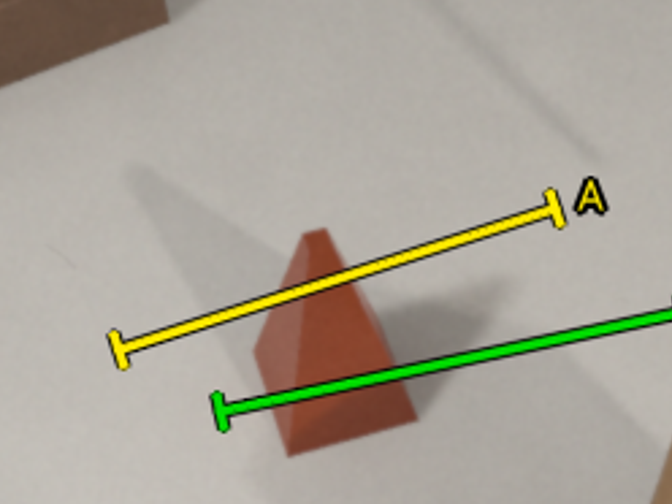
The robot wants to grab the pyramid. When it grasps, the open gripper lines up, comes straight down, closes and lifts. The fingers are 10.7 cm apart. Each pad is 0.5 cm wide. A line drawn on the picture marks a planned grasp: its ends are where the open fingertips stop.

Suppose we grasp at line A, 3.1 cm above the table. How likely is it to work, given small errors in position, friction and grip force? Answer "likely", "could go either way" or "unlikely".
likely
